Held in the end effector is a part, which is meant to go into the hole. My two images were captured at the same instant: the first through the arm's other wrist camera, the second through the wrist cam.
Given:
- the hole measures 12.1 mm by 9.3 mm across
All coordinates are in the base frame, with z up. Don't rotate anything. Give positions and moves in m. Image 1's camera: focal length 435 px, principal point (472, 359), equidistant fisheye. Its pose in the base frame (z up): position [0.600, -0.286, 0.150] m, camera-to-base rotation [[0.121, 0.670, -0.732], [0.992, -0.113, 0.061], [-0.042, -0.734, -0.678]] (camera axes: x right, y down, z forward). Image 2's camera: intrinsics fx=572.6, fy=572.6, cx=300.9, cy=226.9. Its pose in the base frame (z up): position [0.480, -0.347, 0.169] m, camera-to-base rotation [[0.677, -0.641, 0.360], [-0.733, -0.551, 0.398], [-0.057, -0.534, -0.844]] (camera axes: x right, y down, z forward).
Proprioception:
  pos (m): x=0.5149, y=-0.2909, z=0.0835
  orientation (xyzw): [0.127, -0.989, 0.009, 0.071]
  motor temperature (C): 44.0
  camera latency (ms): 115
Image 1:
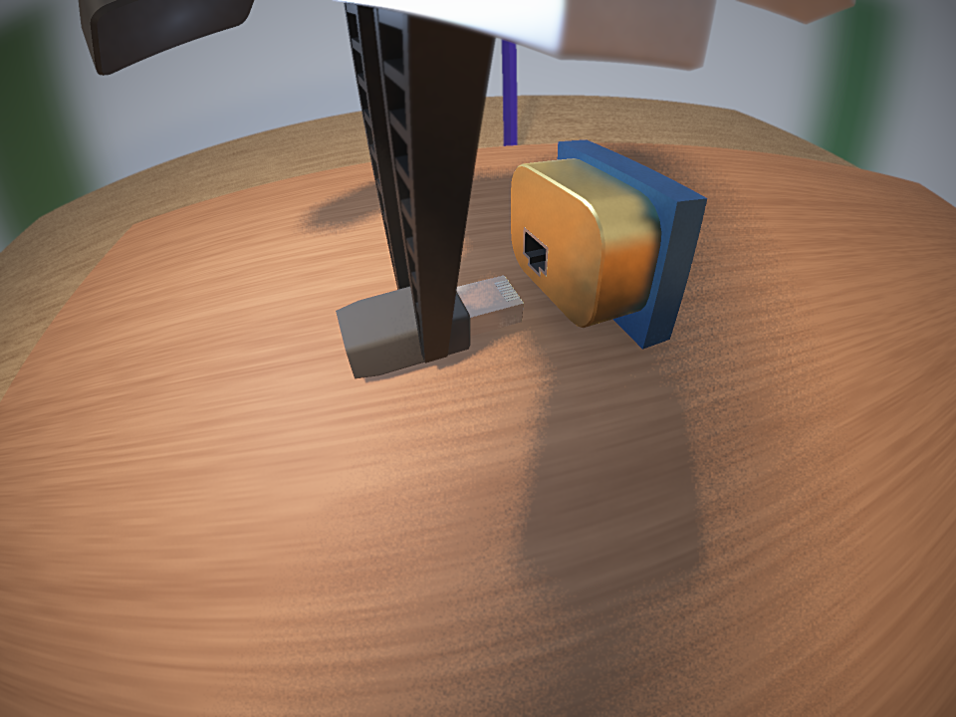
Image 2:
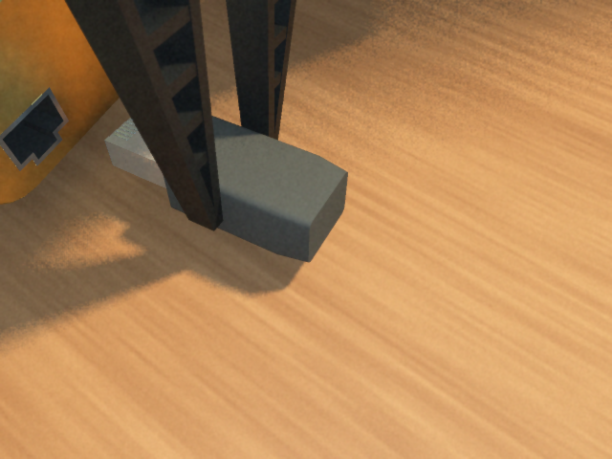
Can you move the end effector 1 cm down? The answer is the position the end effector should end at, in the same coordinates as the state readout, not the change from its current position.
x=0.5149, y=-0.2909, z=0.0735

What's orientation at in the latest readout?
[0.127, -0.989, 0.009, 0.071]
